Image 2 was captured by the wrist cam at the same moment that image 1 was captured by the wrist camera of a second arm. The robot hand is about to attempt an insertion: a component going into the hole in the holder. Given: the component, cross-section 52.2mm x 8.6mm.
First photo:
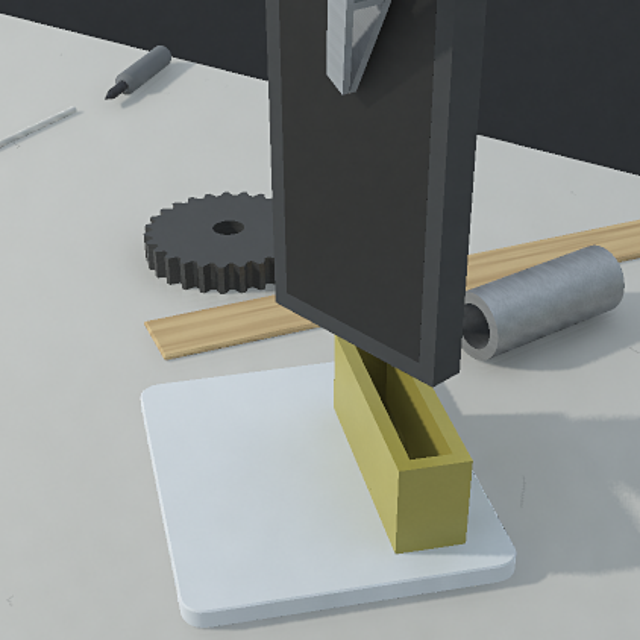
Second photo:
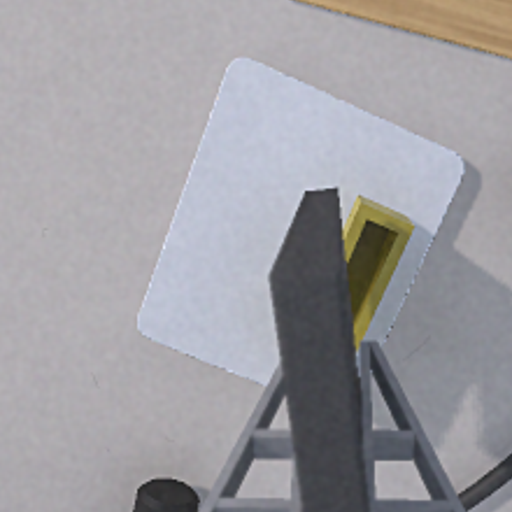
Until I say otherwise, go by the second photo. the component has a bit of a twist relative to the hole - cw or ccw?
ccw
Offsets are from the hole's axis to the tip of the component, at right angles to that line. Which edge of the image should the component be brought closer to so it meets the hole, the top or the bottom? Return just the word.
bottom
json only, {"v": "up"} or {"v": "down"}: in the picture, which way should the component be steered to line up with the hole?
{"v": "down"}
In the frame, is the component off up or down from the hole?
up
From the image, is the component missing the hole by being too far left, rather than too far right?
Yes
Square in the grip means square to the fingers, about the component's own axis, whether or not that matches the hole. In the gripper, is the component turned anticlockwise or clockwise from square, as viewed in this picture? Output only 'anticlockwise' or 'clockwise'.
anticlockwise
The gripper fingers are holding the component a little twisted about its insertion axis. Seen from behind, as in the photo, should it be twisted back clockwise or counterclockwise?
Clockwise
